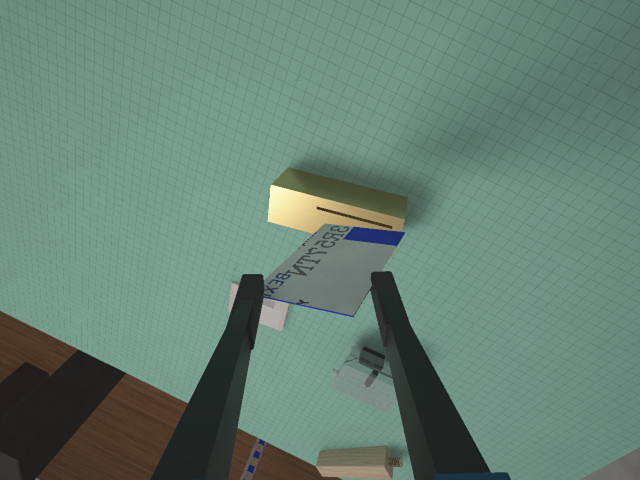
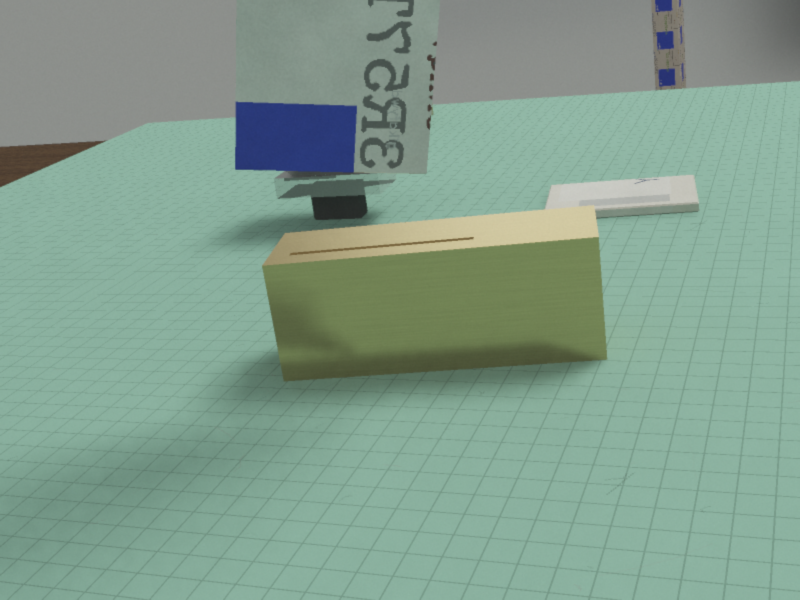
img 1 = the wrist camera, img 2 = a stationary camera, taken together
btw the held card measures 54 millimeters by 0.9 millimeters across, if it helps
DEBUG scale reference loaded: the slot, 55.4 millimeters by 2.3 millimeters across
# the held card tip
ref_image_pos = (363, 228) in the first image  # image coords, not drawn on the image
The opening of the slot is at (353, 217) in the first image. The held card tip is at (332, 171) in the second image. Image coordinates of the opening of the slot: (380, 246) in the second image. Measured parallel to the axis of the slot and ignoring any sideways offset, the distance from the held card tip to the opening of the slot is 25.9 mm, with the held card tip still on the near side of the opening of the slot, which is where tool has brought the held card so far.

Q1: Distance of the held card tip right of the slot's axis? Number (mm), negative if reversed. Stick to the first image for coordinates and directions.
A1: +8.2
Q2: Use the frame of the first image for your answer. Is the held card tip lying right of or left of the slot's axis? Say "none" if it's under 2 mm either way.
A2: Right
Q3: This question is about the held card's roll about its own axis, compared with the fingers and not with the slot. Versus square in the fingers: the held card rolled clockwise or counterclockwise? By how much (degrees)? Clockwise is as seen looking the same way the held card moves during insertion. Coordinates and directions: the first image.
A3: Counterclockwise, 5°
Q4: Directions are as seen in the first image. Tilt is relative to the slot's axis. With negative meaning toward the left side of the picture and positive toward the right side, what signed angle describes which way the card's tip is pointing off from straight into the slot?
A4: +11°
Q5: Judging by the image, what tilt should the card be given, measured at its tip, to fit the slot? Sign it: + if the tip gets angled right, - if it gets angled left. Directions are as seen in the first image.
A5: -11°
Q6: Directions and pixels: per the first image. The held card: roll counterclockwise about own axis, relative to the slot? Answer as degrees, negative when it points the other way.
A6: +16
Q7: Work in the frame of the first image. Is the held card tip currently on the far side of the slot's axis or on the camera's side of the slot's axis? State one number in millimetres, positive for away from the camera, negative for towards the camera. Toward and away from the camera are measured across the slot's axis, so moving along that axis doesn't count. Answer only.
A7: -9.2
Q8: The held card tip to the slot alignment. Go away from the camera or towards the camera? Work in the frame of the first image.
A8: Away
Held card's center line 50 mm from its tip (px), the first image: (330, 266)
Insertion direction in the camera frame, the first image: [0.25, -0.50, 0.83]
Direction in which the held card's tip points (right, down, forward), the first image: [0.44, -0.43, 0.79]
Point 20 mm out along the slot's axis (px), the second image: (370, 180)
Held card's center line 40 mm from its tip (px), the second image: (338, 26)
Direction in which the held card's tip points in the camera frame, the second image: [-0.07, 0.92, 0.38]
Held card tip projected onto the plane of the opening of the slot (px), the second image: (345, 258)
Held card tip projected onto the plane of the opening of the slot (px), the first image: (368, 210)
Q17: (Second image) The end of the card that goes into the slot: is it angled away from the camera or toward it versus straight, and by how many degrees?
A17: Away from the camera, 2°
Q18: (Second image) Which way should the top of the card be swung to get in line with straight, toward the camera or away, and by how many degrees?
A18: Away from the camera, 2°
